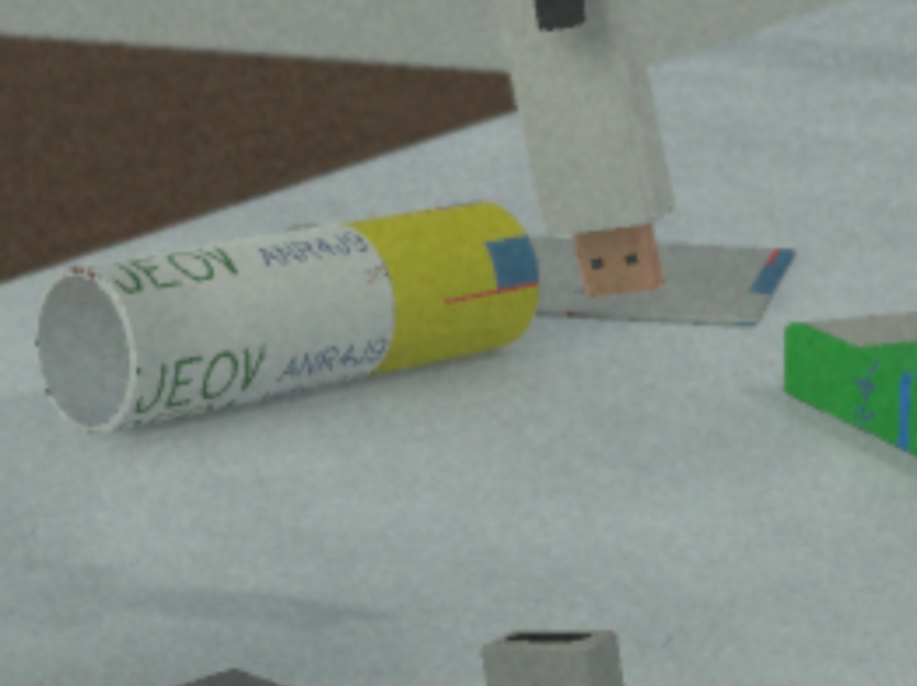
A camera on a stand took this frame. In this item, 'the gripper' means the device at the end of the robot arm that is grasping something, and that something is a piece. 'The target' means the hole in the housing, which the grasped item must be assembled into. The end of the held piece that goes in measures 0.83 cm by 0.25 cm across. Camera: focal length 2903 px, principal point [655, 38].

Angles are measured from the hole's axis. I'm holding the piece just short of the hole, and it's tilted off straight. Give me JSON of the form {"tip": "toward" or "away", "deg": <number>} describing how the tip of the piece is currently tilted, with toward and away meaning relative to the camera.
{"tip": "away", "deg": 6}

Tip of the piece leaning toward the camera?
No

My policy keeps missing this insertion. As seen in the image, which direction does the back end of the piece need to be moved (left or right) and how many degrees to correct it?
Right, 4 degrees

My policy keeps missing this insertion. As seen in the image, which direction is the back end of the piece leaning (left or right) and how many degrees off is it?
Left, 4 degrees

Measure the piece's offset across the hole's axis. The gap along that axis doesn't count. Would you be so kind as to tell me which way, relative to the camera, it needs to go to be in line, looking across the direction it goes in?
Toward the camera

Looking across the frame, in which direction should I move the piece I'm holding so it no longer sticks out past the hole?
To the left.
